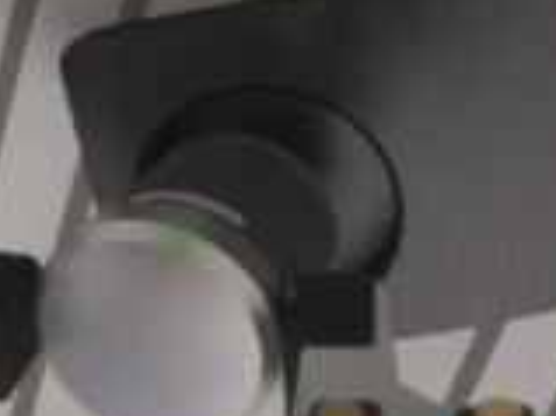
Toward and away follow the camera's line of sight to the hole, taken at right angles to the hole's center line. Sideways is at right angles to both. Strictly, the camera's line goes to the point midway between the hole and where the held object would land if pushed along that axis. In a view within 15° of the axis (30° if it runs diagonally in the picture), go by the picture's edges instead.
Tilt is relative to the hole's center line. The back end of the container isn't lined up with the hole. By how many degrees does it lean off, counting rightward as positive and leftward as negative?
-5°

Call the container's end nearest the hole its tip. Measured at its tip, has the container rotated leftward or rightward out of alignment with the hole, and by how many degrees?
Rightward, 5°

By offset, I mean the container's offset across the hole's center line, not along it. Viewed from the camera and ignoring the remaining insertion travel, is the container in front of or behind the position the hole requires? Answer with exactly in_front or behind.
behind

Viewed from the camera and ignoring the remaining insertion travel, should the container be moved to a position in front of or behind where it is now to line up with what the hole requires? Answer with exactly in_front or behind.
in_front

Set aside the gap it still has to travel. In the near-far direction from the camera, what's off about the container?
It's too far from the camera.

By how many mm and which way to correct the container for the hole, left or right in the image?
3 mm right

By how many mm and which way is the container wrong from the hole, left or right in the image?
3 mm left

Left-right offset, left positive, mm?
3 mm
